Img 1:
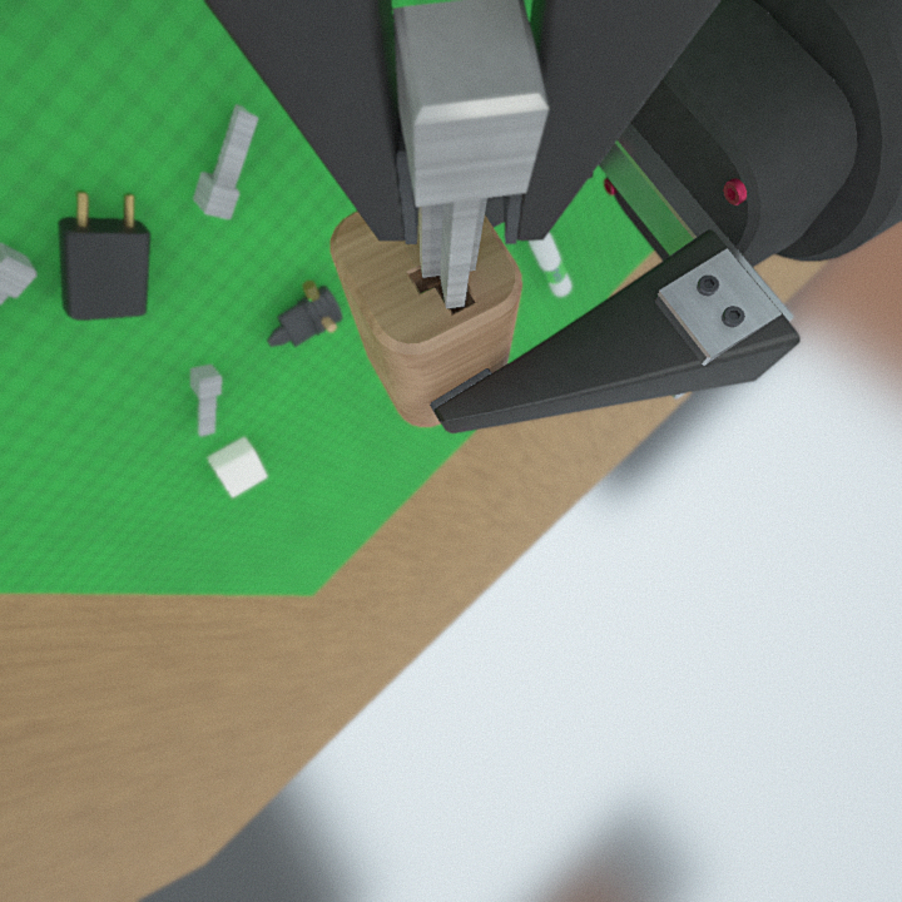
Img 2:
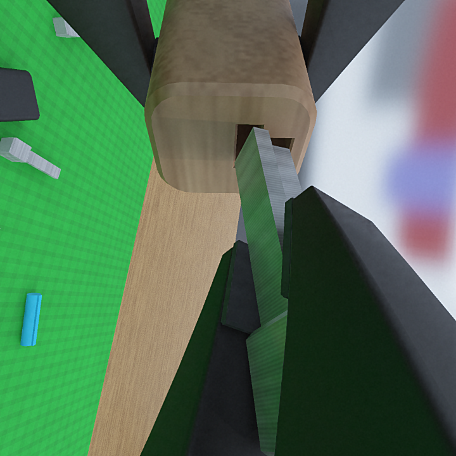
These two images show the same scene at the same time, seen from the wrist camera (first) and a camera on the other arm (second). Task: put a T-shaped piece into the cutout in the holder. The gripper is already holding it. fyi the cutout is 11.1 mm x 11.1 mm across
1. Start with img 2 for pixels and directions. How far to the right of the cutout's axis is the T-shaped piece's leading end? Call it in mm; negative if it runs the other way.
0.3
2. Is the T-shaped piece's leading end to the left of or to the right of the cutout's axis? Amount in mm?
0.3 mm right
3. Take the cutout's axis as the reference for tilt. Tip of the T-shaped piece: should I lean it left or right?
Right.
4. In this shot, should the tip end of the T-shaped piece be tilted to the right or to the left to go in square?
It should be tilted to the right.
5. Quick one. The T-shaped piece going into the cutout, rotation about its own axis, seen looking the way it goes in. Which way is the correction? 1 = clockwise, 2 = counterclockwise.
2
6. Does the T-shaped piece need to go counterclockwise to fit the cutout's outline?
Yes
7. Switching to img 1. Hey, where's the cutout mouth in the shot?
[449, 283]
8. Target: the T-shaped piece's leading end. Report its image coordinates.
[450, 282]
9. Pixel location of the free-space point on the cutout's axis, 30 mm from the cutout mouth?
[446, 164]
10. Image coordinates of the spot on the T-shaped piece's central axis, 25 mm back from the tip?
[457, 201]
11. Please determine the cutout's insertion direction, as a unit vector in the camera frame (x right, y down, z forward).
[0.01, 0.26, 0.96]
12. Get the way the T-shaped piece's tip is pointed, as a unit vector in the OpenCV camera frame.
[-0.04, 0.18, 0.98]
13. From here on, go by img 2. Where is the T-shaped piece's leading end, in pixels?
[264, 150]
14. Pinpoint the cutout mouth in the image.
[263, 148]
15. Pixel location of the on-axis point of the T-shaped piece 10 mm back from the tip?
[274, 188]
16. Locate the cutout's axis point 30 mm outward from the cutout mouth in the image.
[276, 287]
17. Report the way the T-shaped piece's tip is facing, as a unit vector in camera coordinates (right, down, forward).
[-0.11, -0.85, 0.52]
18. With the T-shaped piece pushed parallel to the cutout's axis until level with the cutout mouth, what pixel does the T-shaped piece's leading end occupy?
[264, 148]
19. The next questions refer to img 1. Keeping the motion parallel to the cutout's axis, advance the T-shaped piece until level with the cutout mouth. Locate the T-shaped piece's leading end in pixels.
[450, 284]
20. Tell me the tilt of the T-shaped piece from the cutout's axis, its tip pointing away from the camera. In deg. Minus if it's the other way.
5
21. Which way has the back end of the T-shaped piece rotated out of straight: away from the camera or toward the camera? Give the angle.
Toward the camera, 5°
